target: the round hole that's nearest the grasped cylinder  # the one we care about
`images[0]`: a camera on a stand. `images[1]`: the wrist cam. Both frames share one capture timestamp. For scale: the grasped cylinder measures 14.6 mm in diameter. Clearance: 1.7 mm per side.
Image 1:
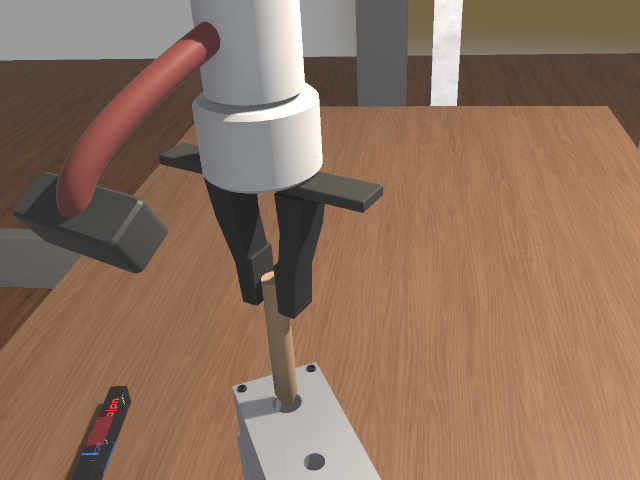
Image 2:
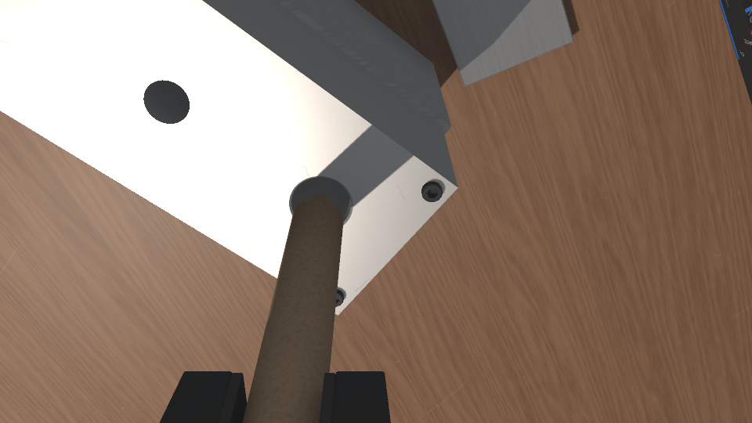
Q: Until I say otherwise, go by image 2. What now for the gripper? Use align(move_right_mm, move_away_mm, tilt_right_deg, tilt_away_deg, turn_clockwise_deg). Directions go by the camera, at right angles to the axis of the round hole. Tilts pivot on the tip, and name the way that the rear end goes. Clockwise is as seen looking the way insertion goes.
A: align(0.2, 0.0, 0, 0, 0)
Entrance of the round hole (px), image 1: [287, 402]
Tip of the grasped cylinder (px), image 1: [287, 400]
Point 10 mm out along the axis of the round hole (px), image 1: [285, 390]
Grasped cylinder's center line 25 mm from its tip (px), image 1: [283, 371]
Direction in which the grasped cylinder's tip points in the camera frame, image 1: [0.05, 0.86, 0.51]
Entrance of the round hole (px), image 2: [321, 205]
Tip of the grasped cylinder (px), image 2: [320, 206]
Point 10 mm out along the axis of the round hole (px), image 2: [318, 221]
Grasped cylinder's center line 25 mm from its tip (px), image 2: [312, 251]
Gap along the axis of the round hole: 1.1 mm
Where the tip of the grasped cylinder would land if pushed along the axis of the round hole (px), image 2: [320, 204]
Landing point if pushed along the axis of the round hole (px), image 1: [287, 402]
